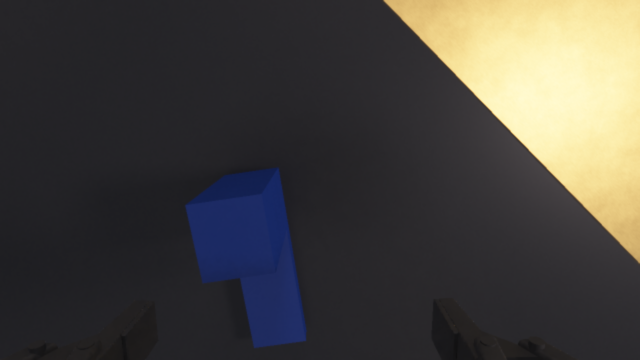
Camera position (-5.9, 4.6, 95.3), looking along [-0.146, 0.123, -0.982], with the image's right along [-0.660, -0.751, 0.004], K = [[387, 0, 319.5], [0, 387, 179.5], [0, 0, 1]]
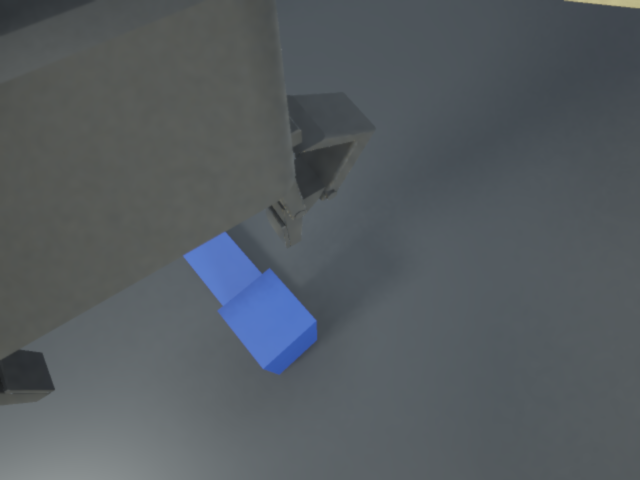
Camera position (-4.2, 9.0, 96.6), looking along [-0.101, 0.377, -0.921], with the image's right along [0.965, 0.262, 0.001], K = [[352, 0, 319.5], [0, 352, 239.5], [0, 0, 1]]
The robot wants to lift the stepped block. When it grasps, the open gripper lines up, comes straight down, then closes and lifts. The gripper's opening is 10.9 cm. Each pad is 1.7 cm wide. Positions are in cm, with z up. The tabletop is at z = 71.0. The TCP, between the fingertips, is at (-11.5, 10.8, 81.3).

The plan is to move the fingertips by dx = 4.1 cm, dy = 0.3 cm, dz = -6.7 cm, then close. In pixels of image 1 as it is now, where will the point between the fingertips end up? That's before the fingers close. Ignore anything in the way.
(248, 206)

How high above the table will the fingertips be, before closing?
3.6 cm

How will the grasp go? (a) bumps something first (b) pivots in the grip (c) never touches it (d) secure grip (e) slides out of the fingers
d
